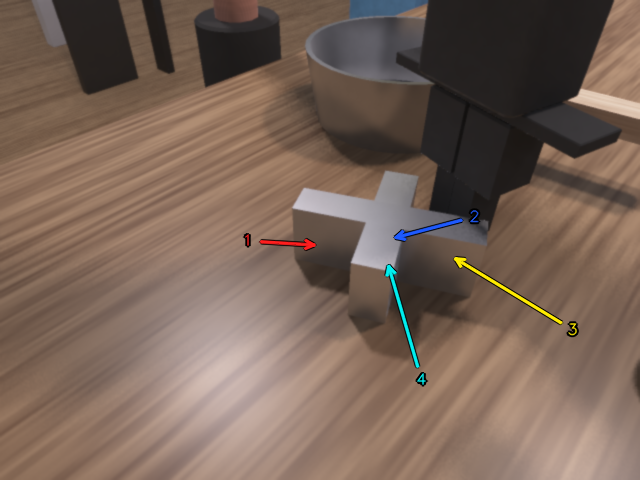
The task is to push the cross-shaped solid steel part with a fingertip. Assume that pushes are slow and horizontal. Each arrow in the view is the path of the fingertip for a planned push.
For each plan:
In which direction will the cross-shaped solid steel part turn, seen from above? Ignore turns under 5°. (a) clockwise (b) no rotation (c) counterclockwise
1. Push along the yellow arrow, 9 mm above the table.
c
